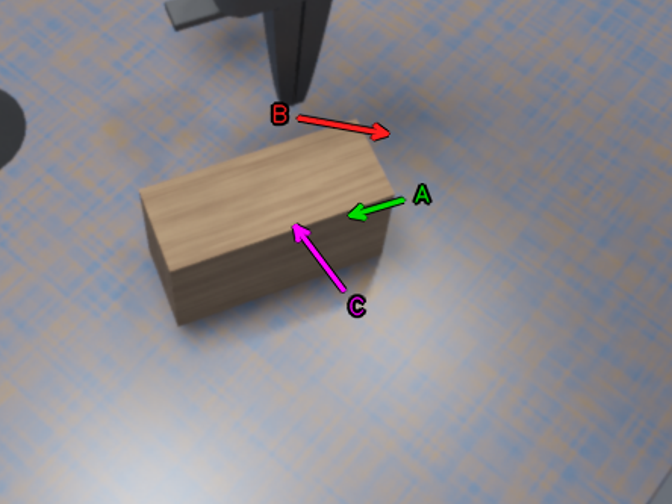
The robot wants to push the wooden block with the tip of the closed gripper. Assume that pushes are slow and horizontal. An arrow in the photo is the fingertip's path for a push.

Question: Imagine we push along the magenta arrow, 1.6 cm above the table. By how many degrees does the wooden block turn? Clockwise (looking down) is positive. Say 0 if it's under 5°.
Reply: -17

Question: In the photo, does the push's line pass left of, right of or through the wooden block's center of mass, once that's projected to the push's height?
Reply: Right of it

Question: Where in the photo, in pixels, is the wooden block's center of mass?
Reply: (266, 223)

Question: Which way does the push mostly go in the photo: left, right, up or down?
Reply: up
